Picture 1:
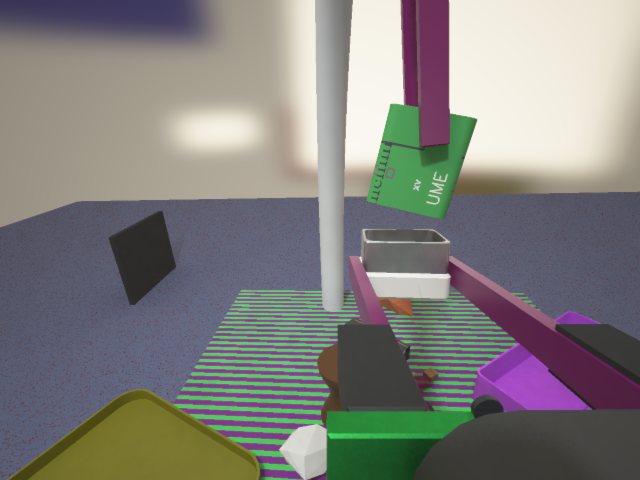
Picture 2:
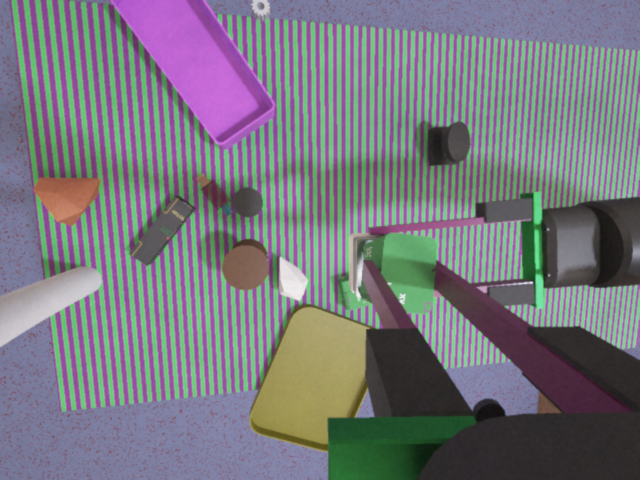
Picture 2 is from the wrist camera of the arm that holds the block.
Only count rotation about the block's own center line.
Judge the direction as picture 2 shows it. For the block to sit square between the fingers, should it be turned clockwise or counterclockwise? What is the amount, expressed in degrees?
7° counterclockwise

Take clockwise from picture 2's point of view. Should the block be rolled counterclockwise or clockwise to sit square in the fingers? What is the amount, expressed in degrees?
7° counterclockwise

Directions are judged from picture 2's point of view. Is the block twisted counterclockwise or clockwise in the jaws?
clockwise

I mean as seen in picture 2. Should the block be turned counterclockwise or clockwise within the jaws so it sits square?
counterclockwise

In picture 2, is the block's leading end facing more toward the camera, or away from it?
away
